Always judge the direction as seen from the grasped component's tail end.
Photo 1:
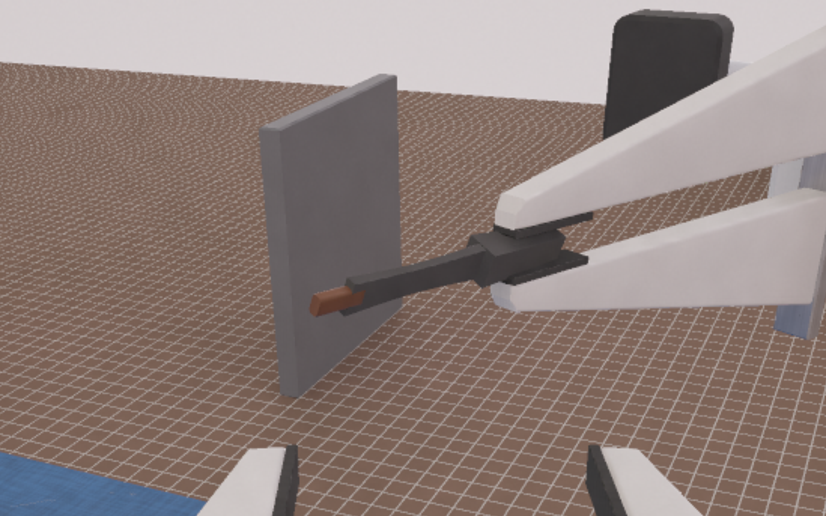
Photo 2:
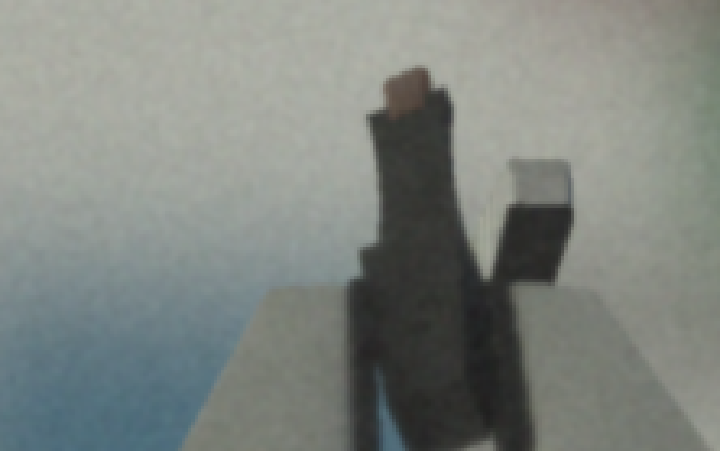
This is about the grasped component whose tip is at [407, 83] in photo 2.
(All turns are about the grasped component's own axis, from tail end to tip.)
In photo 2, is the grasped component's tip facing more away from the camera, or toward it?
Away
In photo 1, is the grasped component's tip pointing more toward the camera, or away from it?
Toward
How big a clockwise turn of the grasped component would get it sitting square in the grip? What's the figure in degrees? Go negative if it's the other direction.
21.8
